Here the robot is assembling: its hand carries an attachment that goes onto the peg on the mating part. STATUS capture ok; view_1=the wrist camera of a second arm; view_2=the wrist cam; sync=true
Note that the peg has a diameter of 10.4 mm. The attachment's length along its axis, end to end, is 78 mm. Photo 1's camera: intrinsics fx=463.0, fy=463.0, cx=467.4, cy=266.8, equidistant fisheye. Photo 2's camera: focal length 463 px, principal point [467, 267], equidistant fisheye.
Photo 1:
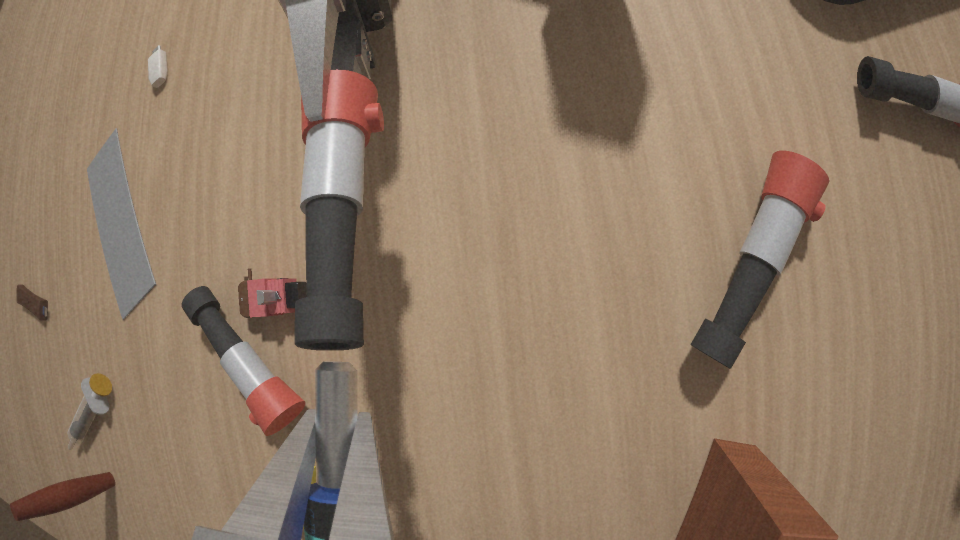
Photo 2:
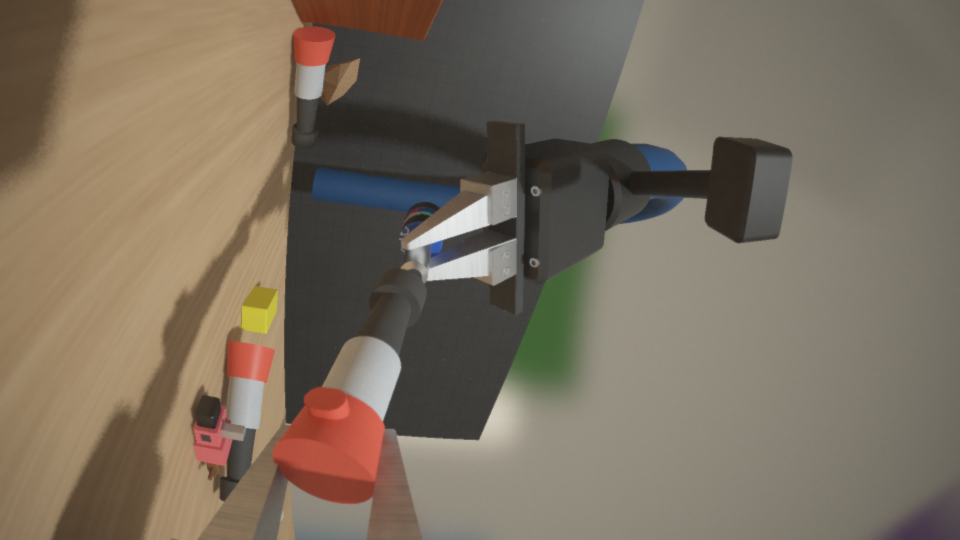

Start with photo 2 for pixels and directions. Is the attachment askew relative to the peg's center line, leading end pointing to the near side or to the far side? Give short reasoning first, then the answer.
Leading end at [402, 290]
50 mm back along its center line: [358, 389]
If it were straight, that would be at [381, 380]
The difference has a component of 15.6 px to the far side
At about 2.85 px/mm, that's 15.6 / 2.85 = 5.5 mm
Its rear end leans asin(5.5 / 50) = 6° that way, so its leading end points to the near side
Answer: near side
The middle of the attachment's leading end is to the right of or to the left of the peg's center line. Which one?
left
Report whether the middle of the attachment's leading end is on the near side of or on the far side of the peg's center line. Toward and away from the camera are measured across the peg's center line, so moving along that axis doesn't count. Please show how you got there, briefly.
Photo 2: leading end at [402, 290], peg at [413, 276]
Photo 1: leading end at [329, 345], peg at [336, 361]
Let g be the gap along the axis, d the offset away from photo 2's camera, and s the offset to the right in photo 2
s ≈ -2.8 mm
In photo 2 it looks 5.3 mm out along the axis: 0.45 g + 0.89 d + 0.02 s = 5.3
In photo 1 it looks 4.0 mm out along the axis: 1.0 g + 0.02 d - 0.03 s = 4.0
Solving: g = 3.8 mm, d = 4.1 mm
Answer: far side
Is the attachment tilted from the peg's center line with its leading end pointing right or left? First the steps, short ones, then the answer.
Leading end at [402, 290]
50 mm back along its center line: [358, 389]
If it were straight, that would be at [381, 380]
The difference has a component of 20.9 px left
At about 3.81 px/mm, that's 20.9 / 3.81 = 5.5 mm
Its rear end leans asin(5.5 / 50) = 6° that way, so its leading end points right
Answer: right
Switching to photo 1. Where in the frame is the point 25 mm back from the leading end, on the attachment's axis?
[329, 252]
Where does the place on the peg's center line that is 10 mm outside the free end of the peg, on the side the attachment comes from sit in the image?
[337, 321]
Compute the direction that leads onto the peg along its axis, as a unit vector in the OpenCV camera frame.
[0.00, 0.98, -0.18]
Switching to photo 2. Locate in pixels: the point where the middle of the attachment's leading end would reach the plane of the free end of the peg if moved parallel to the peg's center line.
[403, 284]
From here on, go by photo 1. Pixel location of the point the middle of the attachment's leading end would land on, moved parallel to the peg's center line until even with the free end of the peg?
[329, 361]
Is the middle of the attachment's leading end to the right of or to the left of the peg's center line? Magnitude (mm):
1.9 mm left
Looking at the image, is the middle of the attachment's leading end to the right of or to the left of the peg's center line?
left
